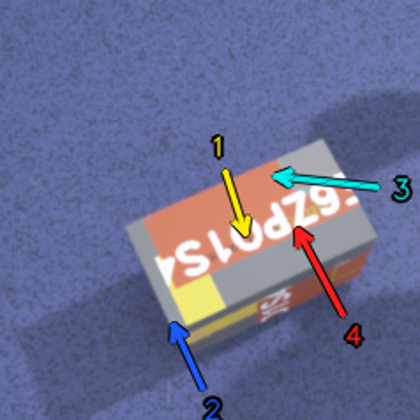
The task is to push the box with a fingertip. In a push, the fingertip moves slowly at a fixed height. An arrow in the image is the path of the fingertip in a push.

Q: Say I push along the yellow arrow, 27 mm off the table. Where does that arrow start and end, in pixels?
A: From (225, 171) to (245, 233)

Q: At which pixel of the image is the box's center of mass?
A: (251, 253)

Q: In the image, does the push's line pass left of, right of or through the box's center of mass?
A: Through it

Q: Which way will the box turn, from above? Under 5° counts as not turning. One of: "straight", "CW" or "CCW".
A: straight
